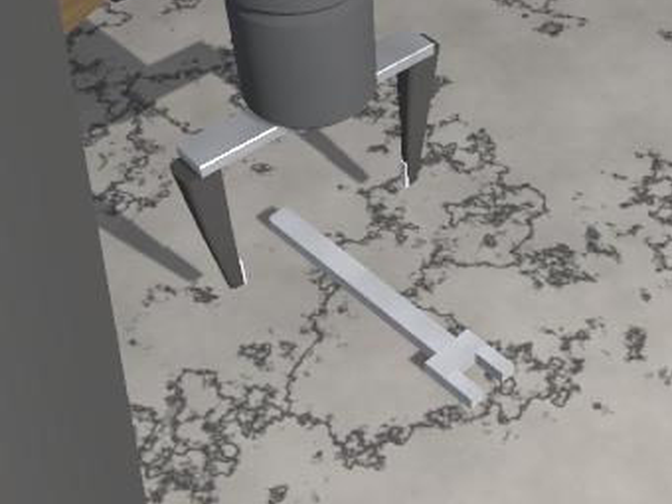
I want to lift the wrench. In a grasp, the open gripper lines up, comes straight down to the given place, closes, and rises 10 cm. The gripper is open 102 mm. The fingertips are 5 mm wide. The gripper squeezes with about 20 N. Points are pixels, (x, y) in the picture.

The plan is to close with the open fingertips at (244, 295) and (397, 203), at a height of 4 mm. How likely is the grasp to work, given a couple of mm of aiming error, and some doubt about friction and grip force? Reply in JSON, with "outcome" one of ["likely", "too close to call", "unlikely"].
{"outcome": "likely"}
